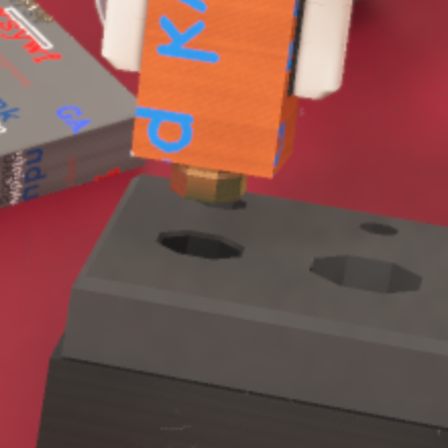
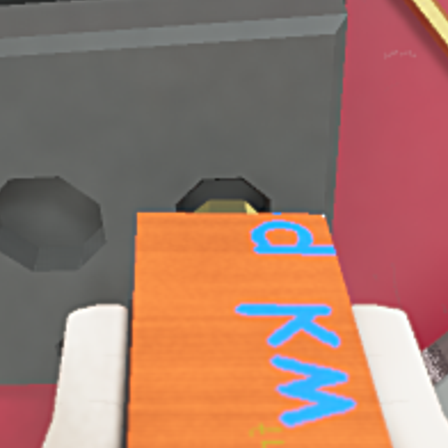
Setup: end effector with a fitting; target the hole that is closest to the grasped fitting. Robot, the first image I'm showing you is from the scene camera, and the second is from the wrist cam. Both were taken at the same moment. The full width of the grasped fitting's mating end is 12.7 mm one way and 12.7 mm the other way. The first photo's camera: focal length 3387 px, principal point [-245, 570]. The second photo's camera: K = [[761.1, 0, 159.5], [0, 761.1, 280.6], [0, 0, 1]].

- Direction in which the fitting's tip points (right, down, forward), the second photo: [0.00, -0.63, 0.78]
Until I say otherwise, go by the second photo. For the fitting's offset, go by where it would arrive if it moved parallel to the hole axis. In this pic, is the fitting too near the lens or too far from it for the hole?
Too near
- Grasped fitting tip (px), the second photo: [223, 234]
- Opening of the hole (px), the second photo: [223, 218]
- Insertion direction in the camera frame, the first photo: [-0.11, 0.91, 0.39]
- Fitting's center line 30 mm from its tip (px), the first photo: [227, 28]
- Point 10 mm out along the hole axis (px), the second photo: [225, 256]
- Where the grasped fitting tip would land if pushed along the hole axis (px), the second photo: [221, 190]
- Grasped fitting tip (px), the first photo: [207, 191]
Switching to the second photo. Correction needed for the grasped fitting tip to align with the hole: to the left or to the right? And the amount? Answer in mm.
Right, 0.1 mm
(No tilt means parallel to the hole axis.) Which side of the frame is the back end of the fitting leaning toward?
Right
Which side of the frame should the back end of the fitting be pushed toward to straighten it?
Left
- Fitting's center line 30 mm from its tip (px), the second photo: [239, 380]
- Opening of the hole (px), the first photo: [200, 244]
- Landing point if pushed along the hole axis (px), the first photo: [197, 252]
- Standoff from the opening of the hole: 11.5 mm
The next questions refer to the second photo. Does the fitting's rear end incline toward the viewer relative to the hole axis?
Yes
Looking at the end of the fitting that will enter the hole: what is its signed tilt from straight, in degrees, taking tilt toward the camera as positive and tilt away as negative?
-2°
